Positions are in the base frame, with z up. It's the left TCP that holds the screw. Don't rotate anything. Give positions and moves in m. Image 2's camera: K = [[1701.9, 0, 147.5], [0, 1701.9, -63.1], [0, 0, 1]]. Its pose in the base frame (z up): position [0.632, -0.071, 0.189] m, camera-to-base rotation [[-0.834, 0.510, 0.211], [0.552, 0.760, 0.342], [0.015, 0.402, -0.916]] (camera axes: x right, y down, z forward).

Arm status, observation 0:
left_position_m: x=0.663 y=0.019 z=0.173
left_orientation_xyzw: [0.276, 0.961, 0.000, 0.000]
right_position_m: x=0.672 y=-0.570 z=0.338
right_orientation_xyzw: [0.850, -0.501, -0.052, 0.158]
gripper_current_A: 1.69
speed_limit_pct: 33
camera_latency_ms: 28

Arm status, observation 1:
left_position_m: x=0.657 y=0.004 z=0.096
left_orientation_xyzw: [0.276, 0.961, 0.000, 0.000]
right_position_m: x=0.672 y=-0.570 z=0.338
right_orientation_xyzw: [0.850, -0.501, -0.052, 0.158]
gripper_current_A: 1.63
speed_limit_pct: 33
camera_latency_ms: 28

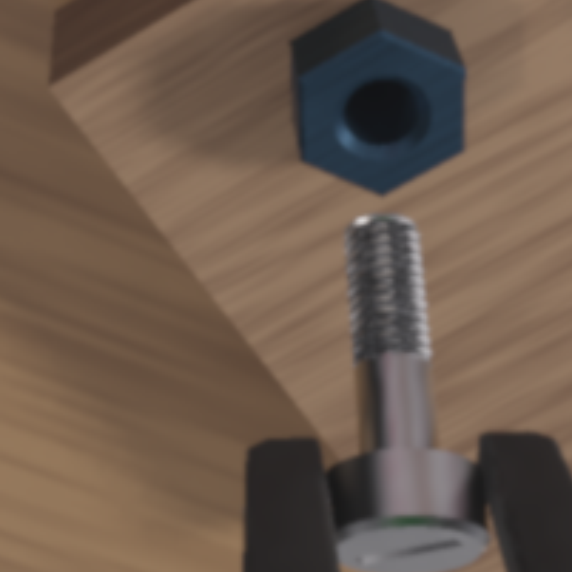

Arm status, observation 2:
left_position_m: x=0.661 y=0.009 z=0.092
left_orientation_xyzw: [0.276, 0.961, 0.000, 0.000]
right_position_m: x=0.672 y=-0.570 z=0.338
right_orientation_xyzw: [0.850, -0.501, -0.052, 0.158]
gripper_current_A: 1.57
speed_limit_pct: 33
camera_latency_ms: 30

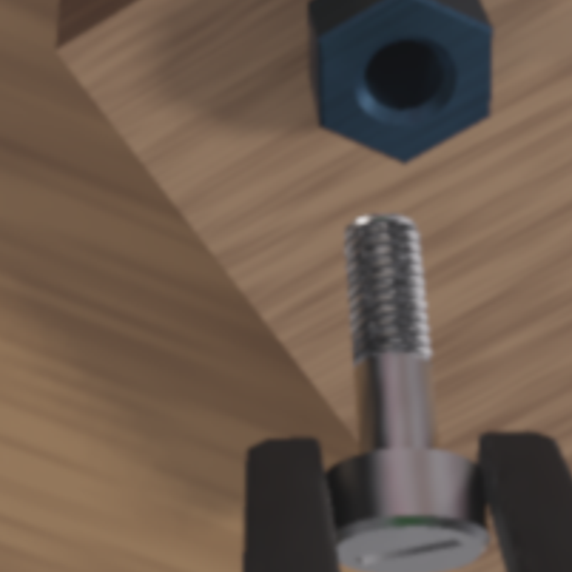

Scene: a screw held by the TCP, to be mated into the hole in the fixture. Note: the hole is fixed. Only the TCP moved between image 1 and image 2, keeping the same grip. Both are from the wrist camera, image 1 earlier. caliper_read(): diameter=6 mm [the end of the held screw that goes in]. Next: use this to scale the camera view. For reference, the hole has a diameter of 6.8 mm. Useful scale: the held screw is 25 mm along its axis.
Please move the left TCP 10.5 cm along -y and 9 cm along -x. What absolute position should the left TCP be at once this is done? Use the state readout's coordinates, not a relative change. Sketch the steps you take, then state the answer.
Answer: Now at x=0.661 y=0.009 z=0.092
Move by x=-0.090 y=-0.105 z=0.000
x: 0.661 - 0.090 = 0.571
y: 0.009 - 0.105 = -0.096
z: 0.092 + 0.000 = 0.092
=> x=0.571 y=-0.096 z=0.092
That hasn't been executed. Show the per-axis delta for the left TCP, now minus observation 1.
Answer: x=0.004 y=0.005 z=-0.004
